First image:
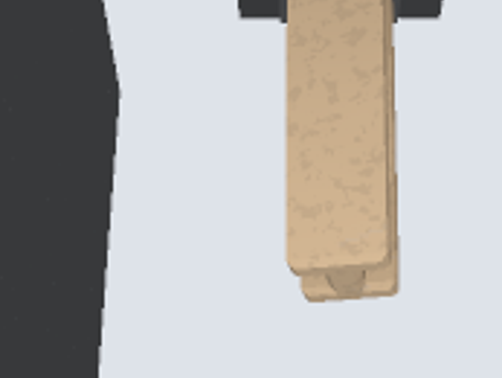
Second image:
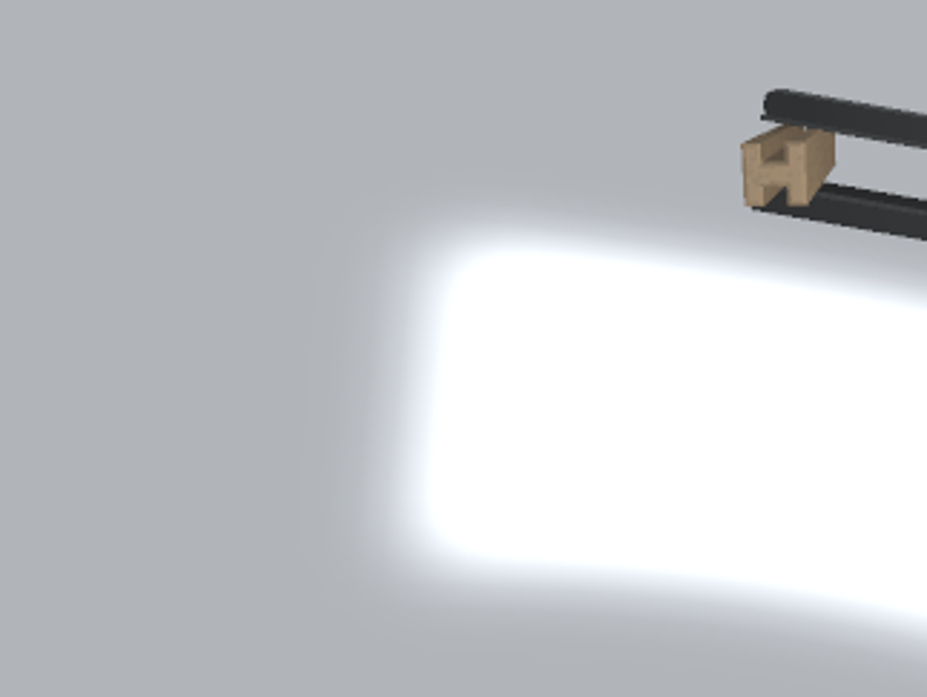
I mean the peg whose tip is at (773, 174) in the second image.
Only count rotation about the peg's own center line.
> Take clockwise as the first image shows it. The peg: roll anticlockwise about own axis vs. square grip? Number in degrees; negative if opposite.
12
